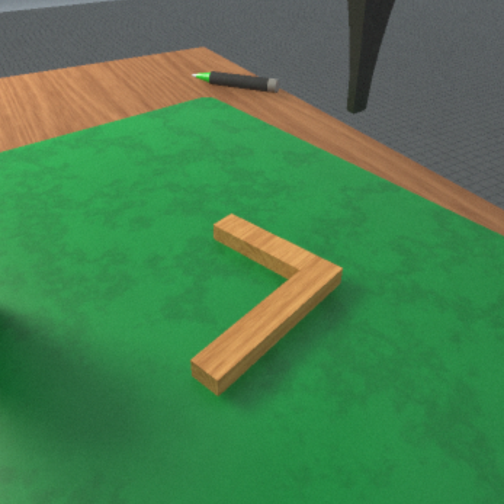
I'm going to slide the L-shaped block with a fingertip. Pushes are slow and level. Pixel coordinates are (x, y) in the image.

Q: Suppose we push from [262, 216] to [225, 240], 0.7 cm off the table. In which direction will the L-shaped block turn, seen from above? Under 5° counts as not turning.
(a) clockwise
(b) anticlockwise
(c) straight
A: b
